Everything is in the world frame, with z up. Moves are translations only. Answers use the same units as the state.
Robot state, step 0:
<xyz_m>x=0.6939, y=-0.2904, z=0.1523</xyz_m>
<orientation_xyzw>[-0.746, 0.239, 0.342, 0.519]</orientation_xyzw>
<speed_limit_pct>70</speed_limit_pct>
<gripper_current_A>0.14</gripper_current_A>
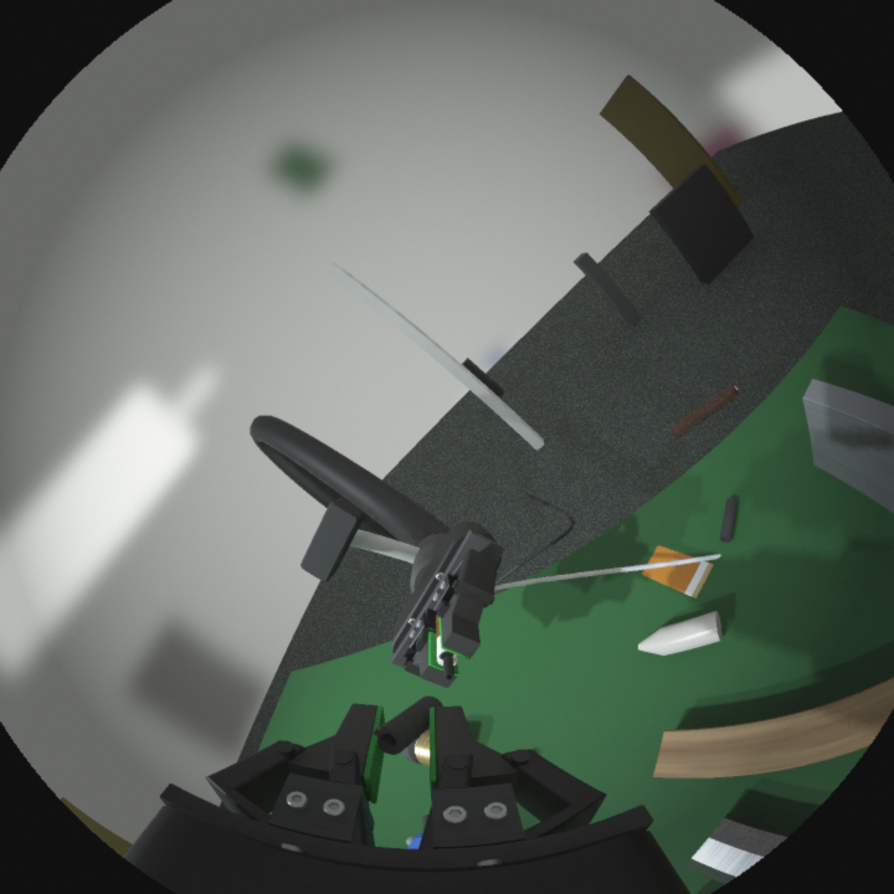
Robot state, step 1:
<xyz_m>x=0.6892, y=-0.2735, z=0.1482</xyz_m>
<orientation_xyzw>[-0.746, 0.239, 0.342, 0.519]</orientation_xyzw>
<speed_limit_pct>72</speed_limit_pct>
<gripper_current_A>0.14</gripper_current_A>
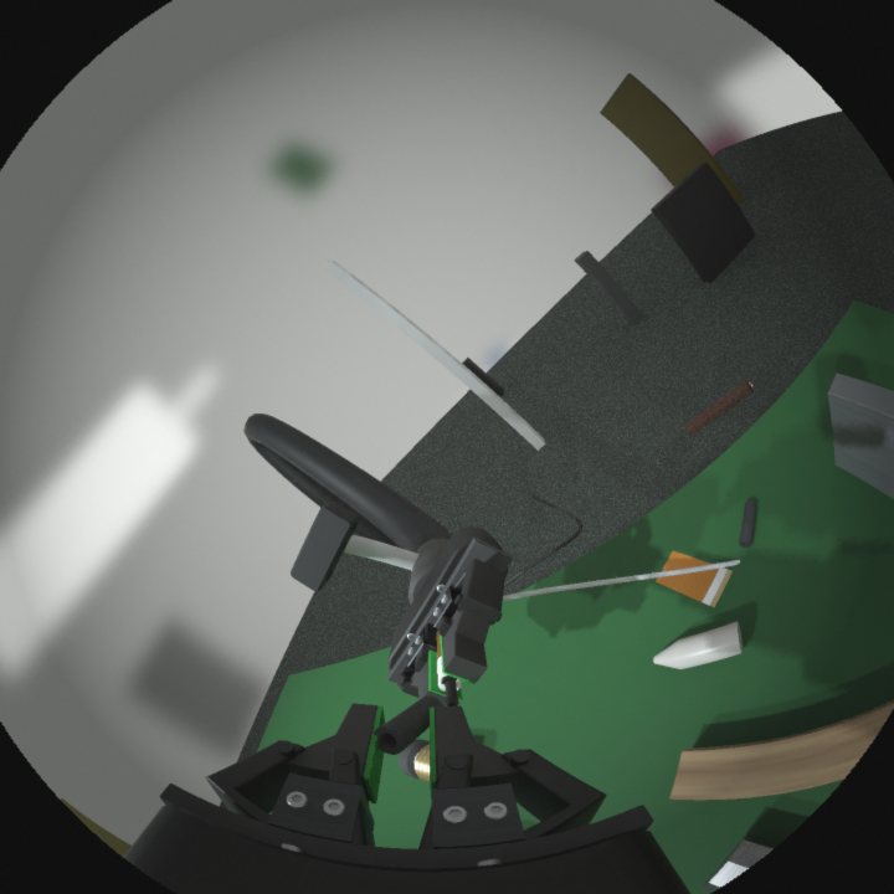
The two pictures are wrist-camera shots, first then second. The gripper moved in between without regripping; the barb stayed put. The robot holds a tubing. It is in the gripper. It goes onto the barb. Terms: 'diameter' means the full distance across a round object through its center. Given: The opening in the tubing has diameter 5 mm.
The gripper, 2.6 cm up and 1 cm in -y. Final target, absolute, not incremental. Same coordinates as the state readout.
x=0.6892, y=-0.2835, z=0.1742

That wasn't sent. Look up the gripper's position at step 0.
x=0.6939, y=-0.2904, z=0.1523
